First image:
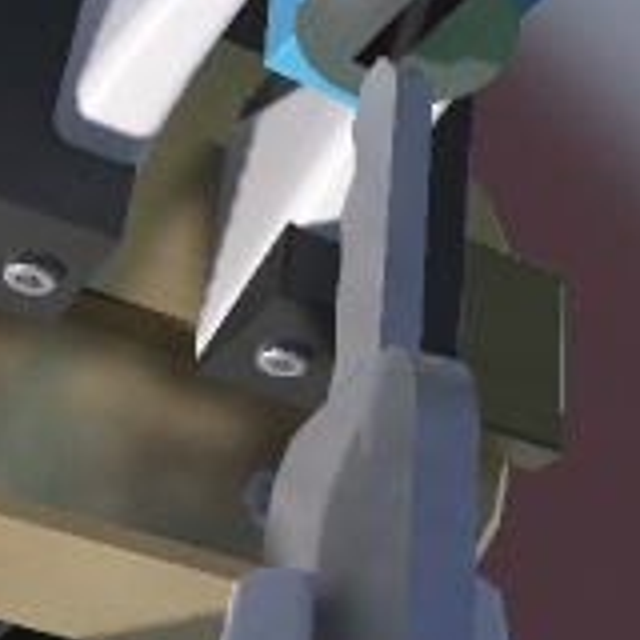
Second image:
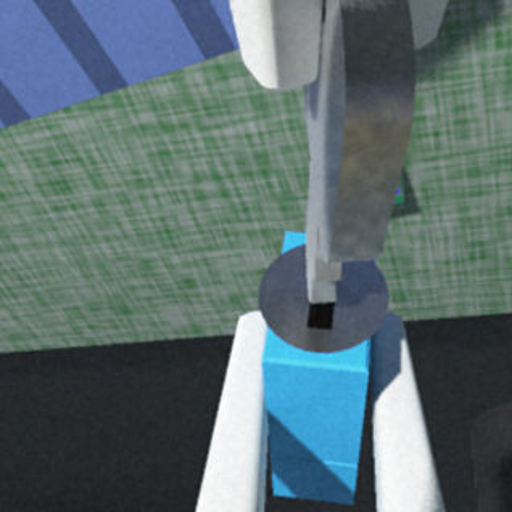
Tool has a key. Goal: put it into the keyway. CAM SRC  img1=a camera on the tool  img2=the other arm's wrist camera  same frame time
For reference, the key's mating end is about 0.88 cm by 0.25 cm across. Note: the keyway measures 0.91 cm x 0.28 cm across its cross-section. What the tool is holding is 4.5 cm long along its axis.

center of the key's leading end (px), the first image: [389, 72]
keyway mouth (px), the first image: [406, 29]
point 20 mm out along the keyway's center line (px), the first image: [404, 275]
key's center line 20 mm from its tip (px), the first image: [370, 355]
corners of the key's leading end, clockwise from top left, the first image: [380, 56], [415, 67], [398, 87], [364, 77]
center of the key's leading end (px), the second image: [319, 287]
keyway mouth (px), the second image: [323, 293]
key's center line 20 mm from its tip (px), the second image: [330, 182]
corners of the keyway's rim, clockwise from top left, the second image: [315, 259], [339, 262], [331, 330], [306, 327]
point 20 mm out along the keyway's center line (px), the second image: [326, 169]
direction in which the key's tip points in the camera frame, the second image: [-0.05, 0.65, 0.76]
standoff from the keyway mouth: 3 mm
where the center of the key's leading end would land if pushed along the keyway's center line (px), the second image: [318, 303]
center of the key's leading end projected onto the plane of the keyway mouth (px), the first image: [390, 39]
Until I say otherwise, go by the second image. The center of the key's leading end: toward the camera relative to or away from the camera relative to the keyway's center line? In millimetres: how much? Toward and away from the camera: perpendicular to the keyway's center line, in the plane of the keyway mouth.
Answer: toward, 1 mm
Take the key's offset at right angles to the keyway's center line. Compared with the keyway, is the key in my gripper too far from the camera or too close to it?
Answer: It's too close to the camera.
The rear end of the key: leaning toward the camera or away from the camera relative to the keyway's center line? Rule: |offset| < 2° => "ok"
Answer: toward
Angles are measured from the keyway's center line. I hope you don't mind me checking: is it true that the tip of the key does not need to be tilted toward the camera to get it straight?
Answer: No
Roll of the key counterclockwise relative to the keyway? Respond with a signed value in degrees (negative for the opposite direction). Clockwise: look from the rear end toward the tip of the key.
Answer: 12
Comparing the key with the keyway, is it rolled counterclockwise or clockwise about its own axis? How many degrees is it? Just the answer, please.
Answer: counterclockwise, 12°
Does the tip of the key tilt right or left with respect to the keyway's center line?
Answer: left
